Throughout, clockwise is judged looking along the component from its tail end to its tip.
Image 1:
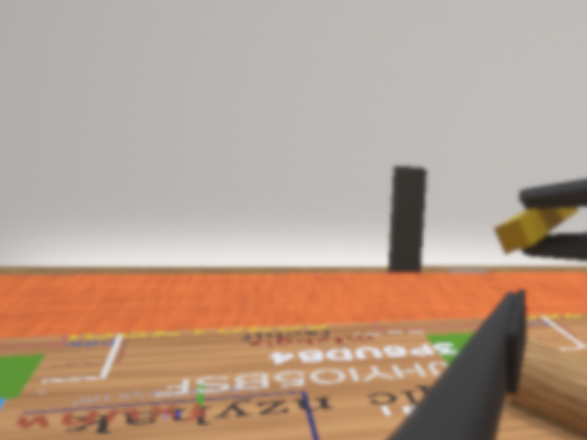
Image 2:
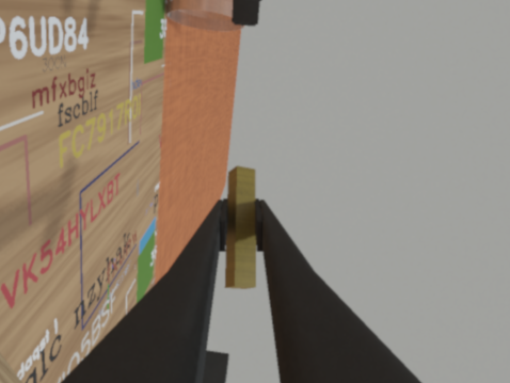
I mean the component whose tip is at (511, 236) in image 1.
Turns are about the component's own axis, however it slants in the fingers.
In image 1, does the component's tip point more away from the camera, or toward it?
toward

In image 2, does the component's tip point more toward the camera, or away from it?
away

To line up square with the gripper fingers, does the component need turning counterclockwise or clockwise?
counterclockwise
